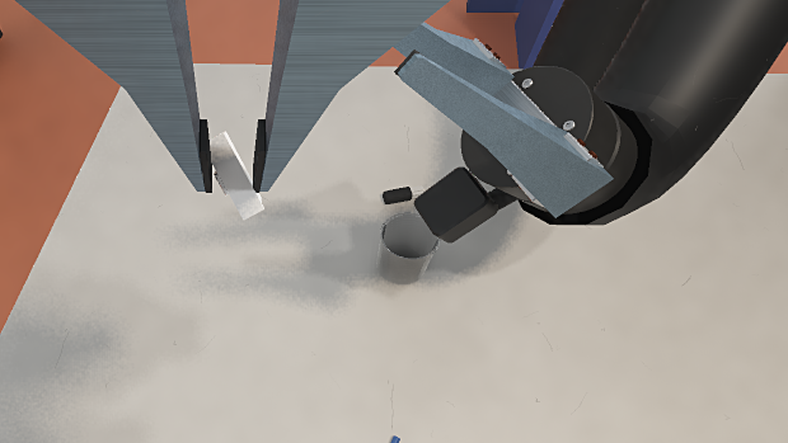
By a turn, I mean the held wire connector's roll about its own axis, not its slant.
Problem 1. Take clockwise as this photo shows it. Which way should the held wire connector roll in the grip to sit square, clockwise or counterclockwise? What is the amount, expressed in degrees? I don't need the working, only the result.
Clockwise, 29°

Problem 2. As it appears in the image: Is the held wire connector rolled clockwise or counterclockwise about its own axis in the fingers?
Counterclockwise
